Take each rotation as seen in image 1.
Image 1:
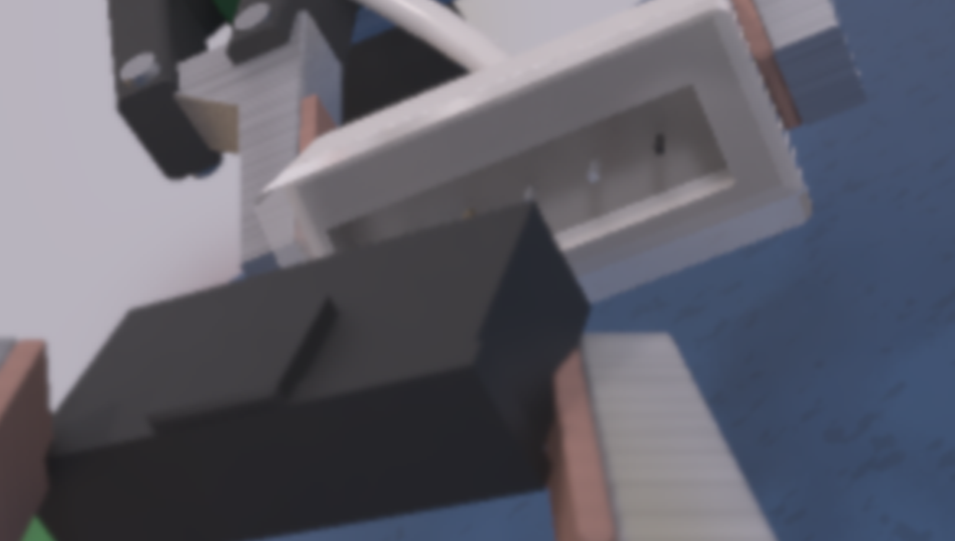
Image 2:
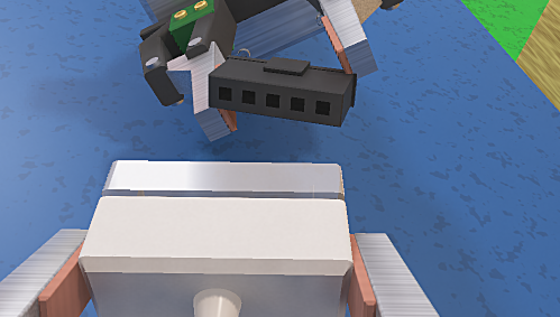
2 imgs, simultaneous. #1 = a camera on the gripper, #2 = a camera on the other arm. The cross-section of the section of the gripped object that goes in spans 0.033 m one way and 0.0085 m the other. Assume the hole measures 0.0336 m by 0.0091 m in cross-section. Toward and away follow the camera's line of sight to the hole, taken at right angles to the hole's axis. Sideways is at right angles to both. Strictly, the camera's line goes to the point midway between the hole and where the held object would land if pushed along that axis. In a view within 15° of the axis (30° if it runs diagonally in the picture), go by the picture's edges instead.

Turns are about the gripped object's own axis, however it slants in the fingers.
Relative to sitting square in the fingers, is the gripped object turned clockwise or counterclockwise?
counterclockwise
